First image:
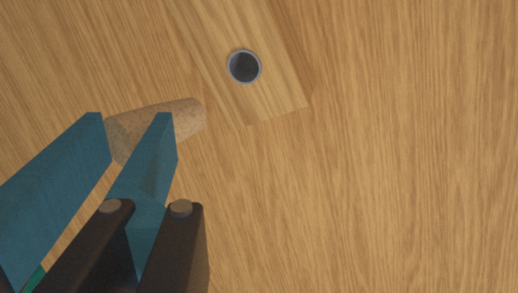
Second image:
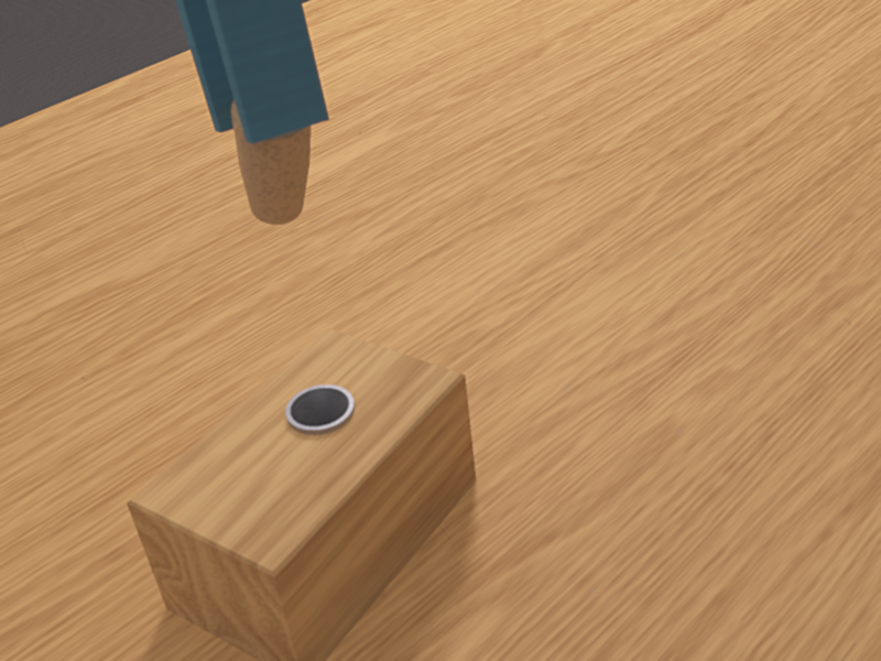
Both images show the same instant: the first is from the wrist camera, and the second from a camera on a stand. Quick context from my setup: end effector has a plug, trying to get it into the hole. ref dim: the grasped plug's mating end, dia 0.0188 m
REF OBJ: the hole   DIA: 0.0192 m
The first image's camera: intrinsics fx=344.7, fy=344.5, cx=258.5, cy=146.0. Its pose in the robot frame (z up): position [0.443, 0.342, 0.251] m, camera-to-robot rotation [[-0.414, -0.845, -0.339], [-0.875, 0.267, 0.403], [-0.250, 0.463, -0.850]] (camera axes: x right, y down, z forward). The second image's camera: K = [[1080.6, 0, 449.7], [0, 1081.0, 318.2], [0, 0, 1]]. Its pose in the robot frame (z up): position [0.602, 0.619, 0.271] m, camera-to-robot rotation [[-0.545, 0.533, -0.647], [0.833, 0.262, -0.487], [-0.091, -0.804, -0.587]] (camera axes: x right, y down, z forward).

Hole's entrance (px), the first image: (244, 67)
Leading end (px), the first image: (194, 113)
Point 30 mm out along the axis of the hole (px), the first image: (228, 82)
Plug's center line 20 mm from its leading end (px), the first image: (156, 128)
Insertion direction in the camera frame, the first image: [0.25, -0.46, 0.85]
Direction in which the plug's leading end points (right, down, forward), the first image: [0.62, -0.35, 0.70]
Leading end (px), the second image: (276, 203)
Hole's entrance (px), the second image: (319, 406)
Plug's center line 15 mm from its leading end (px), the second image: (274, 168)
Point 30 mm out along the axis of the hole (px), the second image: (303, 331)
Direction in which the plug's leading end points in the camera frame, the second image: [-0.10, 0.54, 0.84]
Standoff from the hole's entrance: 7.48 cm
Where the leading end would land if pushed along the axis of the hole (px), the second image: (319, 406)
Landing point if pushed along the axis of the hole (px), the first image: (244, 67)
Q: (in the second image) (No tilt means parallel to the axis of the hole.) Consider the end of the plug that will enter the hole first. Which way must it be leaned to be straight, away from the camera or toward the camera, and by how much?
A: Toward the camera, 23°
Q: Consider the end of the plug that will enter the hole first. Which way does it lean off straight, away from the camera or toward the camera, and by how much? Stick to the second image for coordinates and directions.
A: Away from the camera, 23°
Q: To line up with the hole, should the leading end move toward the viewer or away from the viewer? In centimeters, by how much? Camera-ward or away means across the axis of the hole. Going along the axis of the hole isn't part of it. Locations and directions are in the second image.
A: 0.00 cm
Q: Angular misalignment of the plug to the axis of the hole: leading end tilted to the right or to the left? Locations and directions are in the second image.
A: Left
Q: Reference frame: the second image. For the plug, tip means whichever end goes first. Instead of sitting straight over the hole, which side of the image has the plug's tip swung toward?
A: Left
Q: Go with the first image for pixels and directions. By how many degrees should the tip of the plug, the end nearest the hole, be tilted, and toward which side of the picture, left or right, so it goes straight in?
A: 24° to the left
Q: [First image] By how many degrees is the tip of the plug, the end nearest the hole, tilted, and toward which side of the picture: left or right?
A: 24° to the right
